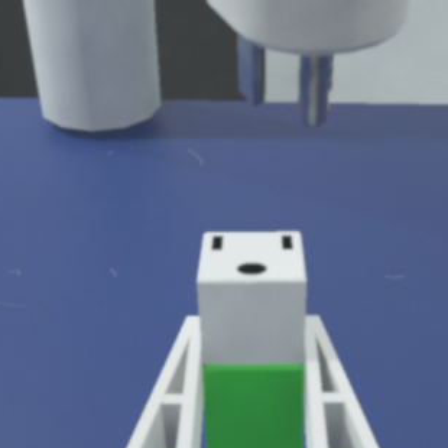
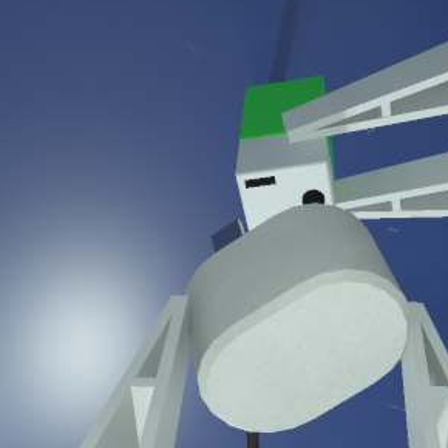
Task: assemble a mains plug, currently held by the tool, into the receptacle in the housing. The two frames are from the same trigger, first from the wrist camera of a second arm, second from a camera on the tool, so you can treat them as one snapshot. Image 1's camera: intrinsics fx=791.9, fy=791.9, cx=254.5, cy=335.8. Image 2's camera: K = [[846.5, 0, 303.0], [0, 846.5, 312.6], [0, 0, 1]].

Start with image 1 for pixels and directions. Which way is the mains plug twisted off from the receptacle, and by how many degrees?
Counterclockwise, 21°

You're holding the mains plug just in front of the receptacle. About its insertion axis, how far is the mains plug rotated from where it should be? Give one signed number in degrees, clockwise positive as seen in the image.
-21°

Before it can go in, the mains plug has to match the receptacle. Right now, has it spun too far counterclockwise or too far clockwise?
counterclockwise

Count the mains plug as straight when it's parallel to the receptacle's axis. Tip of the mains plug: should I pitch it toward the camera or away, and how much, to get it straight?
Toward, 12°

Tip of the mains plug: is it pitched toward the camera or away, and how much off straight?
Away, 12°

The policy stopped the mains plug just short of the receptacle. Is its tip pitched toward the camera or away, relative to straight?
Its tip is pitched away from the camera.

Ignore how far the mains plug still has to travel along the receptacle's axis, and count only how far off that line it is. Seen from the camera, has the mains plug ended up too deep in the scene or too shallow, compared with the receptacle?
Too deep

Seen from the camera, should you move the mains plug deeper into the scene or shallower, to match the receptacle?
Shallower

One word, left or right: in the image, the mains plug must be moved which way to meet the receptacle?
left

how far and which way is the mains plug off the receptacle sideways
8 mm right

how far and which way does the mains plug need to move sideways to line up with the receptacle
8 mm left
